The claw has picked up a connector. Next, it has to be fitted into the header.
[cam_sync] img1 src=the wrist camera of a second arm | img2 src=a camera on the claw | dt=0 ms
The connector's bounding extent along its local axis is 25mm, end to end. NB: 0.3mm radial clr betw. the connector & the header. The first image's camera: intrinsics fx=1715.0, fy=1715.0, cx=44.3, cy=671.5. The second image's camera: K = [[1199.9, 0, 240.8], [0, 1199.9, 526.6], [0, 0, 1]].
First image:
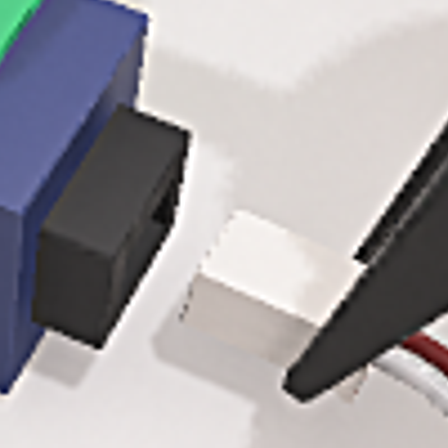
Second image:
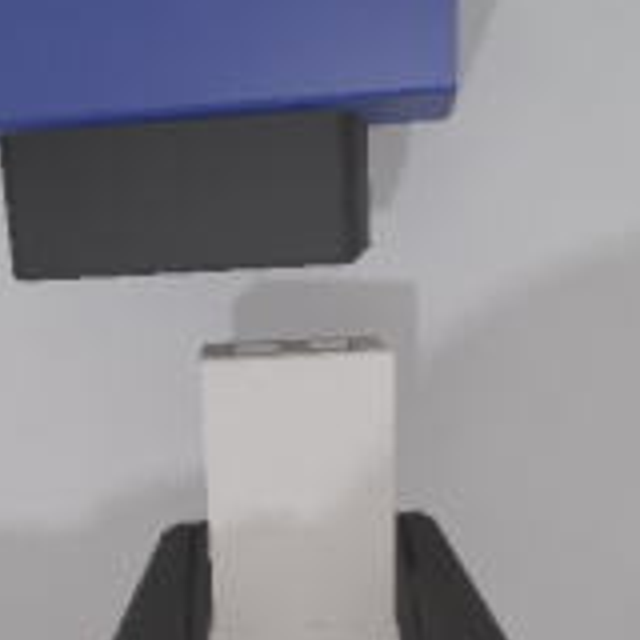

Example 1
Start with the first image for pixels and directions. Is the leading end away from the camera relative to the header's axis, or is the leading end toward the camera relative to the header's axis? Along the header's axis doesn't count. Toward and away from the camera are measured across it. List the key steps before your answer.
The first image: leading end at x=208, y=264, header at x=146, y=242
The second image: leading end at x=293, y=346, header at x=203, y=265
Let g be the gap along the axis, d the offset away from the first image's camera, and s the offset downward in the first image
s ≈ -0.4 mm
In the first image it looks 8.6 mm out along the axis: 0.98 g + 0.19 d = 8.6
In the second image it looks 6.8 mm across the axis (right is positive): 0.79 d - 0.61 s = 6.8
Solving: g = 7.2 mm, d = 8.3 mm
So: Away
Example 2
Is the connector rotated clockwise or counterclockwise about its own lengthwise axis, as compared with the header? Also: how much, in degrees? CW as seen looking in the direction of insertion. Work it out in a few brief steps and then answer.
Across its leading end, its midline runs from x=200, y=289 to x=216, y=238
Matched to the header, that would run from x=203, y=285 to x=214, y=242
So it's rolled about 11° clockwise
So: 11° clockwise
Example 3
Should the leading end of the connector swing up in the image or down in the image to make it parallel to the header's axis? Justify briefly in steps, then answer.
Leading end at x=208, y=264
10 mm back along its center line: x=278, y=295
If it were straight, that would be at x=279, y=293
The difference has a component of 2.4 px down in the image
At about 7.98 px/mm, that's 2.4 / 7.98 = 0.3 mm
Its rear end leans asin(0.3 / 10) = 2° that way, so its leading end points up in the image
So: Down
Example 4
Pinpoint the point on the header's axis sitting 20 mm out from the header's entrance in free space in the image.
x=292, y=302
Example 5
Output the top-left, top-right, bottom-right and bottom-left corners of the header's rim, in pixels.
x=175, y=176, x=165, y=226, x=117, y=308, x=125, y=260
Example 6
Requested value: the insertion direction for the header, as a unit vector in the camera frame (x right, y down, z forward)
[-0.90, -0.41, 0.14]
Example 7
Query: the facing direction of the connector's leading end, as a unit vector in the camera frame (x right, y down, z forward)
[-0.89, -0.43, 0.14]
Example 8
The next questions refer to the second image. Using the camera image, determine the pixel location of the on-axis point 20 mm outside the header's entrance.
x=220, y=520
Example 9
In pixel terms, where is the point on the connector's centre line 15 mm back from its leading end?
x=298, y=523
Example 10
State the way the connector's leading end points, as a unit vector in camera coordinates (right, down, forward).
[-0.04, -0.96, -0.29]
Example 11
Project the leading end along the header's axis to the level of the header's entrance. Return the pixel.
x=288, y=256
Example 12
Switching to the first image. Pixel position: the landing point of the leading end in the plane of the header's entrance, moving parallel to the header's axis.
x=158, y=244
